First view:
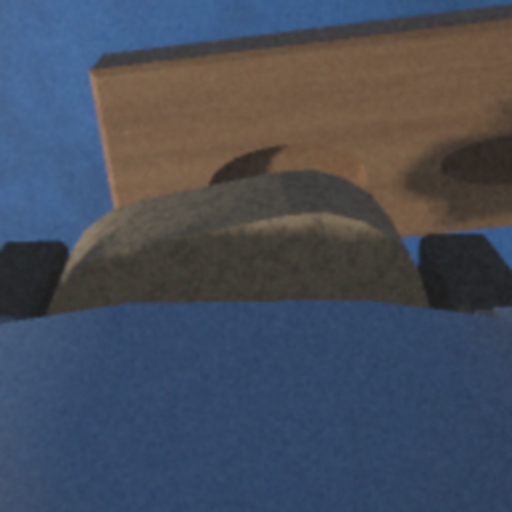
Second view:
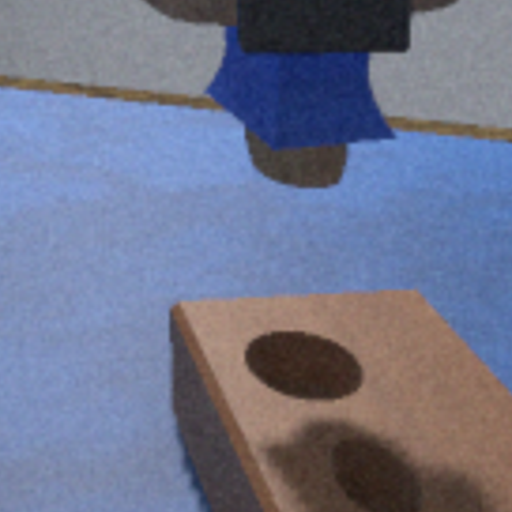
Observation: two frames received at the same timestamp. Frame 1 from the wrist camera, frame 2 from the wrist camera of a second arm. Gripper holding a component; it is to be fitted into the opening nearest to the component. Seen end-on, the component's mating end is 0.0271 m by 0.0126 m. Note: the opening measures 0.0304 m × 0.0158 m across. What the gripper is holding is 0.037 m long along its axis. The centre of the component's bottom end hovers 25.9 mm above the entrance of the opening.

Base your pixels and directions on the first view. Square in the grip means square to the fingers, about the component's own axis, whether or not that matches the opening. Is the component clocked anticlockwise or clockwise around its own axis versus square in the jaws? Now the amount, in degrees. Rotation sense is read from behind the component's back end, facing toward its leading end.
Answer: 11 degrees anticlockwise
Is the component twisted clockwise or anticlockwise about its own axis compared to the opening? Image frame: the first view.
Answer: Anticlockwise
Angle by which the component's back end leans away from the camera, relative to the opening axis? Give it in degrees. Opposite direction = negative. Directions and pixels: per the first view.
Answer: 2
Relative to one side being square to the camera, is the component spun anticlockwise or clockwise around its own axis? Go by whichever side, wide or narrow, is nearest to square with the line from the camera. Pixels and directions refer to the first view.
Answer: Anticlockwise
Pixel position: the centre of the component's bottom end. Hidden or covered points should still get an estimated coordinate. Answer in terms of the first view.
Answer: [237, 243]
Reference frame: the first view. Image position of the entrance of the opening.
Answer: [286, 184]
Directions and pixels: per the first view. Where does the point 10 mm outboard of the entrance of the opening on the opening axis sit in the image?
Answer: [290, 203]
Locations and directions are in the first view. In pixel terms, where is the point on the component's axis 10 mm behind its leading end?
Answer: [239, 273]
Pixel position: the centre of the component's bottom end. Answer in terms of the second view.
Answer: [295, 167]
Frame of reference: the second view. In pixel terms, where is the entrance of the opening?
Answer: [303, 364]
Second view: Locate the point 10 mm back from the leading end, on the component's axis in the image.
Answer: [294, 96]
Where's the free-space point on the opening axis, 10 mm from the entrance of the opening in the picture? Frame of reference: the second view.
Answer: [303, 295]
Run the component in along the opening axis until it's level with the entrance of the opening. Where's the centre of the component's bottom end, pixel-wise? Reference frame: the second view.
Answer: [294, 342]
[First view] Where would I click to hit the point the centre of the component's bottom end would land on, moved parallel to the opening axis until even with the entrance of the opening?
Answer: [236, 186]
